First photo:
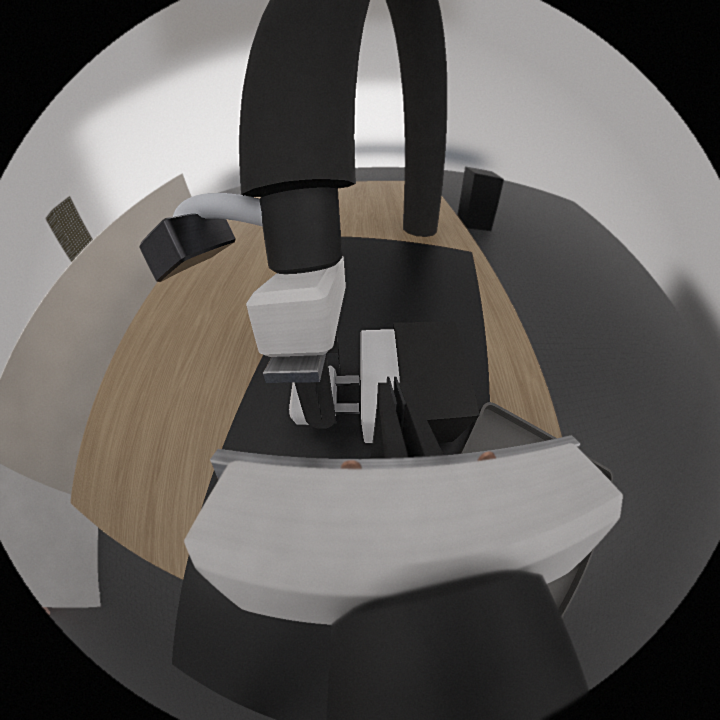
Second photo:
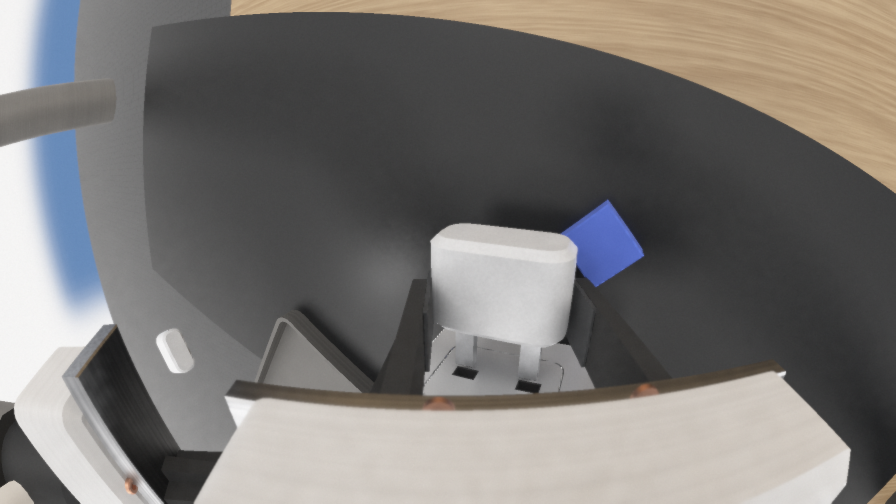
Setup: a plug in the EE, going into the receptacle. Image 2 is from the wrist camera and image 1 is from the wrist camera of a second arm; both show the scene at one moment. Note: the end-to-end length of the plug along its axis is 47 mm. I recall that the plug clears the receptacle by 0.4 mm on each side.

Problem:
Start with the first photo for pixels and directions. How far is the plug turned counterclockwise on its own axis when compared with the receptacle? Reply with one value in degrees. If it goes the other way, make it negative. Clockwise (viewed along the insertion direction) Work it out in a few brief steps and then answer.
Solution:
Across its tip, its midline runs from (359, 376) to (360, 412)
Matched to the receptacle, that would run from (359, 376) to (360, 412)
So it's rolled about 0°
Answer: 0
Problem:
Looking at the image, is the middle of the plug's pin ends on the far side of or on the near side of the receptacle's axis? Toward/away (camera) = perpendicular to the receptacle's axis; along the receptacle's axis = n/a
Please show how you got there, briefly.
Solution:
The first photo: tip at (359, 394), receptacle at (362, 390)
The second photo: tip at (496, 370), receptacle at (496, 380)
Let g be the gap along the axis, d the offset away from the first photo's camera, and s the offset downward in the first photo
s ≈ 2.3 mm
In the first photo it looks 1.7 mm out along the axis: 1.0 g - 0.04 d = 1.7
In the second photo it looks -0.3 mm across the axis (right is positive): 0.65 d - 0.76 s = -0.3
Solving: g = 1.8 mm, d = 2.2 mm
Answer: Far side
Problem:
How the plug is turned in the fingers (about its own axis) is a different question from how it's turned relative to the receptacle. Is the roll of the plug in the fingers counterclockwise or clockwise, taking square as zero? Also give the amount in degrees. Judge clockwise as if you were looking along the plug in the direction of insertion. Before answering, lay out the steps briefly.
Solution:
Across its tip, its midline runs from (359, 376) to (360, 412)
Square in the fingers, that would run from (360, 381) to (359, 408)
So it's rolled about 23° clockwise
Answer: Clockwise, 23°
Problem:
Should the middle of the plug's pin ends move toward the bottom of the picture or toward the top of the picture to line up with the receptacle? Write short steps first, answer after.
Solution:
Tip at (359, 394), receptacle at (362, 390)
Gap along the axis ≈ 1.8 mm
Pushed straight in, it lands at (362, 394)
Its miss has a component of 3.2 px toward the bottom of the picture
Scale that way ≈ 1.43 px/mm
Offset = 3.2 / 1.43 = 2.2 mm
Answer: Up
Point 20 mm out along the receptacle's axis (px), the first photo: (333, 391)
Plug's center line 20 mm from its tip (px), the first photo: (331, 394)
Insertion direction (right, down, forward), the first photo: [1.00, -0.03, -0.04]
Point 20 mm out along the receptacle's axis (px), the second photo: (500, 329)
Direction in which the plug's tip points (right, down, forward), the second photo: [0.00, 0.95, 0.31]
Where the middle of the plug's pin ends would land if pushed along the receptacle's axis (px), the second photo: (496, 374)
